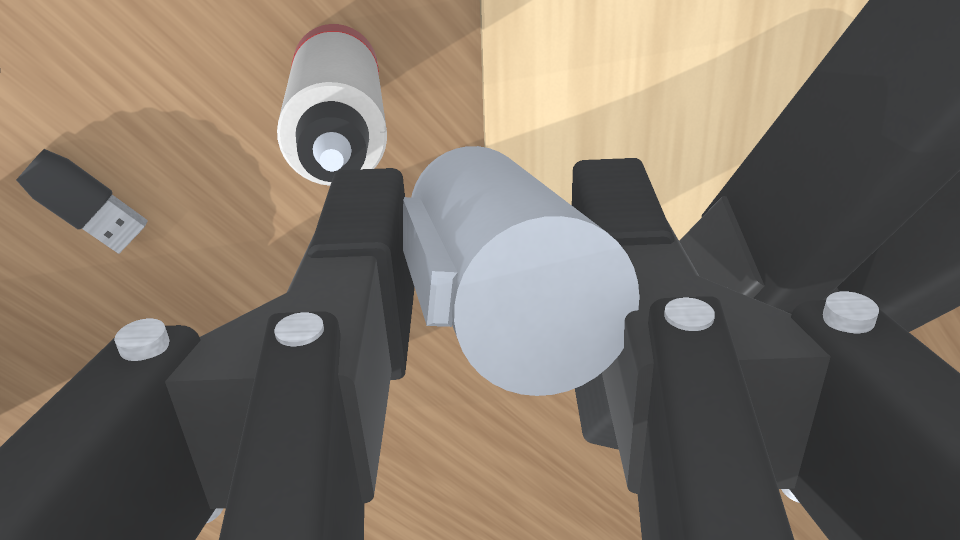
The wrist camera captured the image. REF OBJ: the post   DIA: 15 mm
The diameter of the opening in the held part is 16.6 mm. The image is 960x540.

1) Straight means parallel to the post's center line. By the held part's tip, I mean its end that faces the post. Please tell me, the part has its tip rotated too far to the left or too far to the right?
Too far to the left.

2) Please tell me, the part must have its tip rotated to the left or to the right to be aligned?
To the right.

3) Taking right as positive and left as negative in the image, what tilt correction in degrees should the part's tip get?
3°

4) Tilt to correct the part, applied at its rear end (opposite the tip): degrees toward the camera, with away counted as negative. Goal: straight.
-11°

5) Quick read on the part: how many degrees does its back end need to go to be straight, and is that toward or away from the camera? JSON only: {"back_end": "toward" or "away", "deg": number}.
{"back_end": "away", "deg": 11}

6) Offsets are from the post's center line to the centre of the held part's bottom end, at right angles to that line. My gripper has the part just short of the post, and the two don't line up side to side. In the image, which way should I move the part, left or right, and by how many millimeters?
Left, 22 mm

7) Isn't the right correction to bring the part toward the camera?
No

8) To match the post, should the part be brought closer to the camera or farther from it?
Farther
